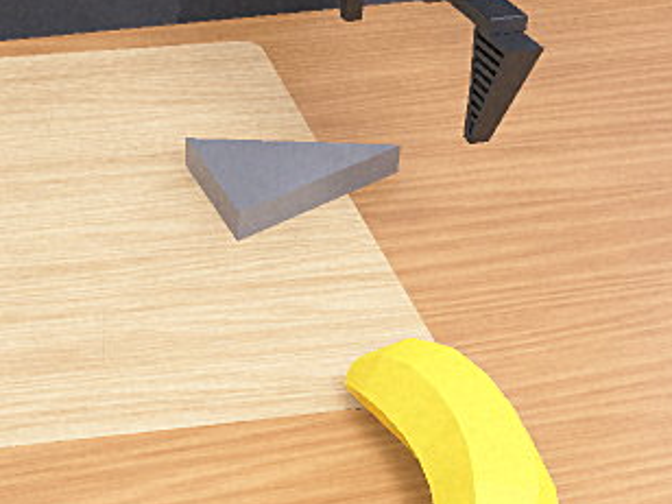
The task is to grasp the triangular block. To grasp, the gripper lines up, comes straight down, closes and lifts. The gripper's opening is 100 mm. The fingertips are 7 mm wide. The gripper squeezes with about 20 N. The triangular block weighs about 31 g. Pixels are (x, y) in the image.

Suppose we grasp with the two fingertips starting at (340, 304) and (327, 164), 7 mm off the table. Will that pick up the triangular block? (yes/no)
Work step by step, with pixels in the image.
Way in: a finger hits the triangular block at (321, 151).
Answer: no
